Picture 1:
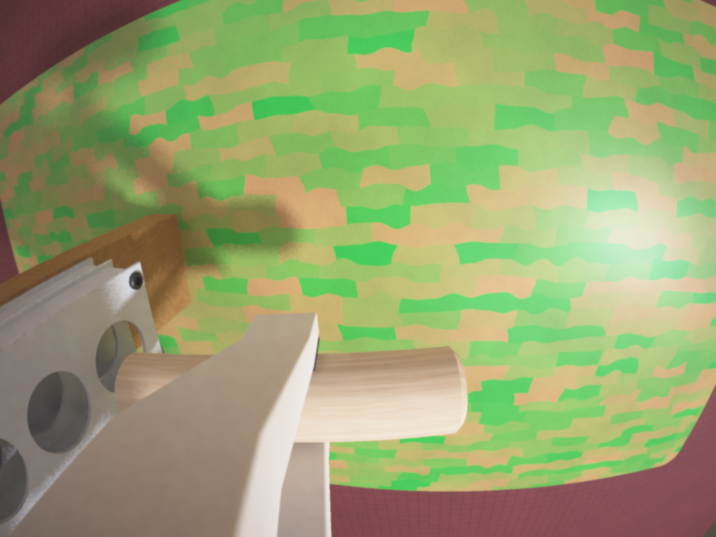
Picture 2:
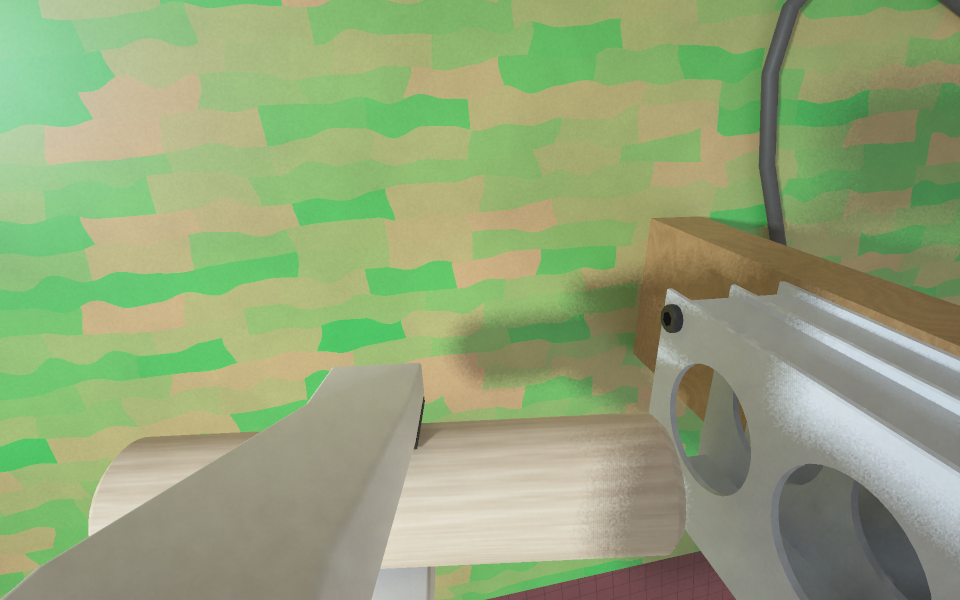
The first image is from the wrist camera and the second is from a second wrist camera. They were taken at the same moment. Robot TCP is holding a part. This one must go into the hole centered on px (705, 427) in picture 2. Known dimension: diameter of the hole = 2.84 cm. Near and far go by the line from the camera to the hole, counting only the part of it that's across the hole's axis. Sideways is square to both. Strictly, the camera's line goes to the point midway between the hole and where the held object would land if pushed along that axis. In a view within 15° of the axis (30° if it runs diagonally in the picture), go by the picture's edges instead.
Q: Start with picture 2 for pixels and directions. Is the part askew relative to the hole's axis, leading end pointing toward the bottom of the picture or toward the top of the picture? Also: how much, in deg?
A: 4 degrees down
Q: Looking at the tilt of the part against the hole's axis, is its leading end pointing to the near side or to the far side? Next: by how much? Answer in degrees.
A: 10 degrees to the near side
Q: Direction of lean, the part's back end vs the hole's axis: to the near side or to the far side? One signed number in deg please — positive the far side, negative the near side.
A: 10
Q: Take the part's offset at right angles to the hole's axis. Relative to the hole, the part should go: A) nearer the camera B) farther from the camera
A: B
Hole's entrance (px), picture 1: [122, 357]
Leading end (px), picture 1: [134, 390]
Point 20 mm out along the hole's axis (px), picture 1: [160, 368]
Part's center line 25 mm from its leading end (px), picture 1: [198, 395]
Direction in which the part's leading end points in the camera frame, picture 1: [-1.00, 0.05, 0.01]
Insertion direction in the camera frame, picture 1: [-0.99, -0.07, 0.15]
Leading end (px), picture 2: [663, 479]
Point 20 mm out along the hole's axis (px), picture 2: [621, 437]
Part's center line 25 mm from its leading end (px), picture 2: [531, 486]
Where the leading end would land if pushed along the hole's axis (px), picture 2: [747, 468]
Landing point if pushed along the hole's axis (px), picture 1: [99, 377]
